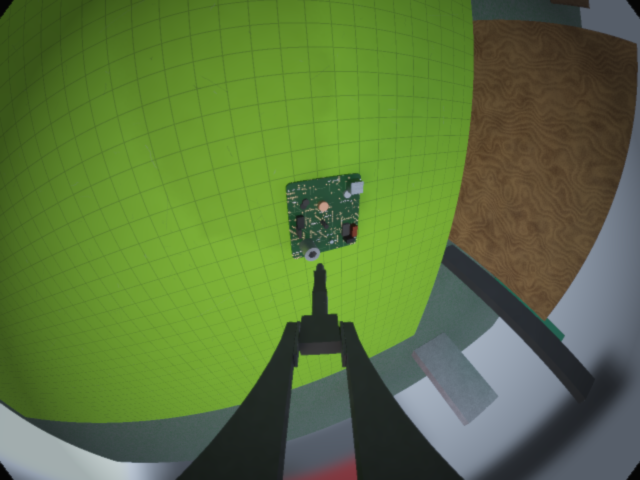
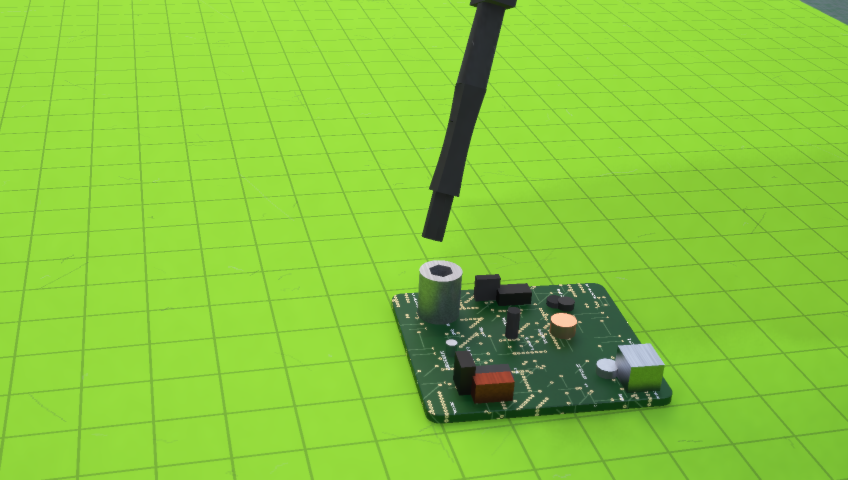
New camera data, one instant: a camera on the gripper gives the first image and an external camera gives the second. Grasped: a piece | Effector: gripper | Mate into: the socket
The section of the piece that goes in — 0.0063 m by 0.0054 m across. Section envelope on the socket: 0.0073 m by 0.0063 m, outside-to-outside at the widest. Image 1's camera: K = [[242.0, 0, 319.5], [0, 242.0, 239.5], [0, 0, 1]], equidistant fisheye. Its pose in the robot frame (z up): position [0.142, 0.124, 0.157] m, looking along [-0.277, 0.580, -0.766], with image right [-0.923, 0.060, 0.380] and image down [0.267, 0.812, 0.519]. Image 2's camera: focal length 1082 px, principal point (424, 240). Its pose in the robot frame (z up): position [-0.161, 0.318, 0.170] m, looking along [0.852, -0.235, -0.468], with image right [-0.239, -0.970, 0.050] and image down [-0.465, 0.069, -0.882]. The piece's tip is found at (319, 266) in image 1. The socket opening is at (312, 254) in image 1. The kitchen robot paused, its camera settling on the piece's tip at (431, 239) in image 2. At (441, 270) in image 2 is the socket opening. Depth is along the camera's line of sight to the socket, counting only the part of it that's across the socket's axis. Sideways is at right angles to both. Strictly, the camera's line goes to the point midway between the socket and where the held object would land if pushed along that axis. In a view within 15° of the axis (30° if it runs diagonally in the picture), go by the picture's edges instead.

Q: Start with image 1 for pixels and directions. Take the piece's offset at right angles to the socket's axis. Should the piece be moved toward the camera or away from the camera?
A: toward the camera

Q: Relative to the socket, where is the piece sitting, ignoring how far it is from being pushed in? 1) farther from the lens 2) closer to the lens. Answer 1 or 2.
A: 1

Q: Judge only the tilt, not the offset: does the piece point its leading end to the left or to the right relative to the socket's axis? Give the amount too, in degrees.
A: 13 deg right

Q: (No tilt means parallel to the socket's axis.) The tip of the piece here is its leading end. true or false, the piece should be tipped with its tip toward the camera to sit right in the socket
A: true

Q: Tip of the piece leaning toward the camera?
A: No

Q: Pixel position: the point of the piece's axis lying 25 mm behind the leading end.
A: (319, 282)

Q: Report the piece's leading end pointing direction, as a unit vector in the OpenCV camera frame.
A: [0.00, -0.31, 0.95]

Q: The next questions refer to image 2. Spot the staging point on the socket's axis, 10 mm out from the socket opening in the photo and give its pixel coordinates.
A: (443, 240)

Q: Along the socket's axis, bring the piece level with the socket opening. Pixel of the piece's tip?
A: (429, 274)

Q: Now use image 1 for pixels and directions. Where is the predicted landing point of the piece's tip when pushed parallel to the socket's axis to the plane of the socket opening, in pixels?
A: (314, 257)
